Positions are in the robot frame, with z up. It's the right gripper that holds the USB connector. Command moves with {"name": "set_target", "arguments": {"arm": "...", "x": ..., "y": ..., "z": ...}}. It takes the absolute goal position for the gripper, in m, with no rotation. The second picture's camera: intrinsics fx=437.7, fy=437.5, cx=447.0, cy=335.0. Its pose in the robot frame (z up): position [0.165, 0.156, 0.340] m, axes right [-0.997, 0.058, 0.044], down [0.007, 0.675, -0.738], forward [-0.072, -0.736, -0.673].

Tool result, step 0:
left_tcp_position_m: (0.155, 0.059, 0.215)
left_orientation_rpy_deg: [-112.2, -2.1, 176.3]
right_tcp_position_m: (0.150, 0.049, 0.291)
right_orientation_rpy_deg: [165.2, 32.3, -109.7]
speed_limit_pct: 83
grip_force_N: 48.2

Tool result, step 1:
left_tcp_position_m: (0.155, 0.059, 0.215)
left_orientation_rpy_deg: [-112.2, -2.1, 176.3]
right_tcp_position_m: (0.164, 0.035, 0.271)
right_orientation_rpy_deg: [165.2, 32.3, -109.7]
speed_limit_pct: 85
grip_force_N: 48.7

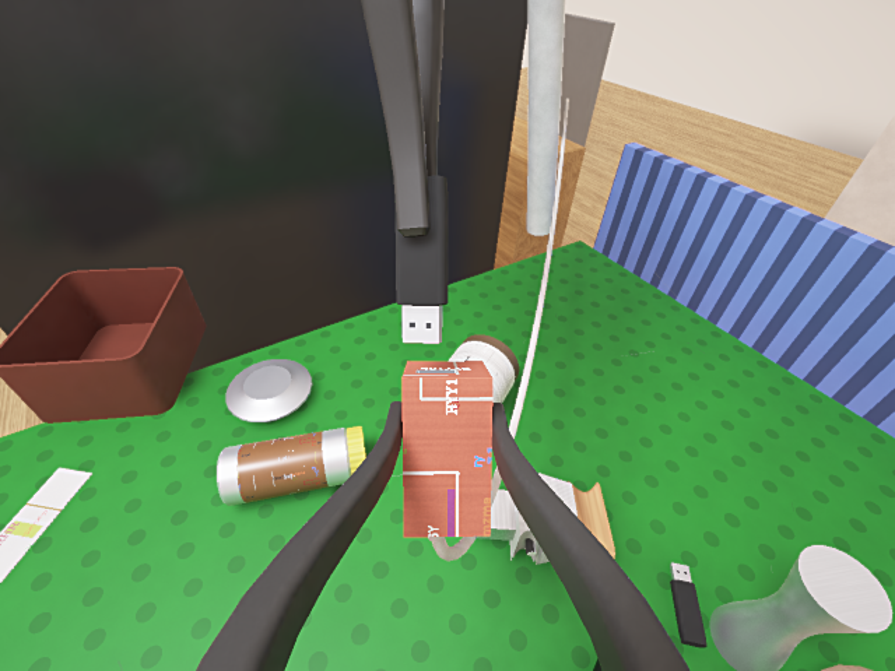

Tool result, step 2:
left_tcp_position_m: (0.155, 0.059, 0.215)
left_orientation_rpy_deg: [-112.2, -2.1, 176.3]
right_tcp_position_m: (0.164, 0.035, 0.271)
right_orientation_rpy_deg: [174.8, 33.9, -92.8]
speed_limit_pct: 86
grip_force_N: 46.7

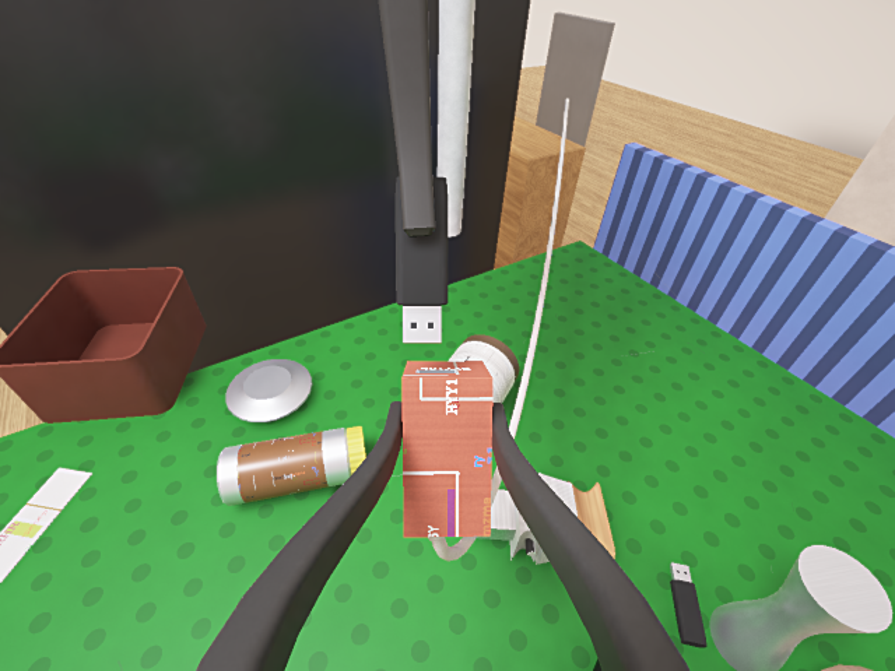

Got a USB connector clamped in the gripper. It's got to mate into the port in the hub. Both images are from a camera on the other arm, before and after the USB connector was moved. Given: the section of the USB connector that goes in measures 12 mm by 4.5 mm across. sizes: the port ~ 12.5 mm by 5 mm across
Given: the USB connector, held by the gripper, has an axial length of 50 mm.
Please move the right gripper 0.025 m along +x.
{"name": "set_target", "arguments": {"arm": "right", "x": 0.189, "y": 0.035, "z": 0.271}}
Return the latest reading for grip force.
46.7 N
